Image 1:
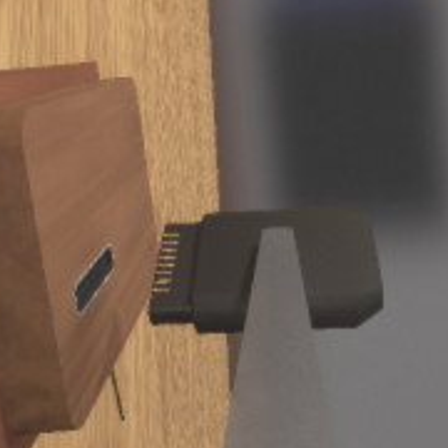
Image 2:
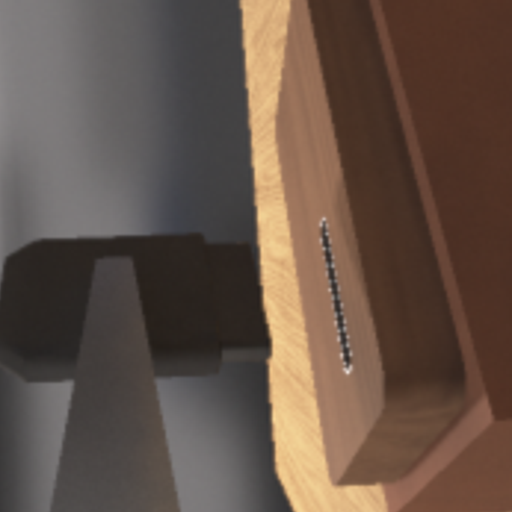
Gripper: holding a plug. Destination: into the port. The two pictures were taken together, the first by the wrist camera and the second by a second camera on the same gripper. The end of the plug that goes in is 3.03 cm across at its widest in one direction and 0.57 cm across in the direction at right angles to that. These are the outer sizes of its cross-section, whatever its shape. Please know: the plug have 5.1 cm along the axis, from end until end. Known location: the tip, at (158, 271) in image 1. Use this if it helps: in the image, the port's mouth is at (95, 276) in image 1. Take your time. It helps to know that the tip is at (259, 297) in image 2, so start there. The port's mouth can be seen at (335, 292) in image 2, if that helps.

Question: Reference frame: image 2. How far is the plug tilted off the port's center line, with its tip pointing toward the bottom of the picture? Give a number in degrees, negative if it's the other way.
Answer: +1.2
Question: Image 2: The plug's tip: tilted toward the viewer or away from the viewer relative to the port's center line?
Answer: Away
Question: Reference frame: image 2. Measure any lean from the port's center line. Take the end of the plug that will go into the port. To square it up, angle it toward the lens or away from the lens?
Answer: Toward the lens
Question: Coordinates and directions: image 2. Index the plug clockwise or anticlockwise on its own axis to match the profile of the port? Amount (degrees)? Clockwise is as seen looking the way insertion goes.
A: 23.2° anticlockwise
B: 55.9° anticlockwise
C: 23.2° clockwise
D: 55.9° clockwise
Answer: C
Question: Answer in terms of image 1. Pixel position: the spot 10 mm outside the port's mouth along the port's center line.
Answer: (138, 272)
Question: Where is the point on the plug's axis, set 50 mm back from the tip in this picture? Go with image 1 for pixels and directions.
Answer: (373, 262)
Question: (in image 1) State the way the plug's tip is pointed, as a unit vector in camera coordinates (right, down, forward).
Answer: [-1.00, 0.04, -0.01]
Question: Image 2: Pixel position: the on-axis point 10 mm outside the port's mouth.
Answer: (283, 295)
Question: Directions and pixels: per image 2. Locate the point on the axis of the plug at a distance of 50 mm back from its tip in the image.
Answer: (4, 307)
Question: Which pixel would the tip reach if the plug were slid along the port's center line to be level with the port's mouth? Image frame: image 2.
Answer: (335, 292)
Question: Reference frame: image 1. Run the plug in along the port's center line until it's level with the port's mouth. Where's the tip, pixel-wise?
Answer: (95, 276)
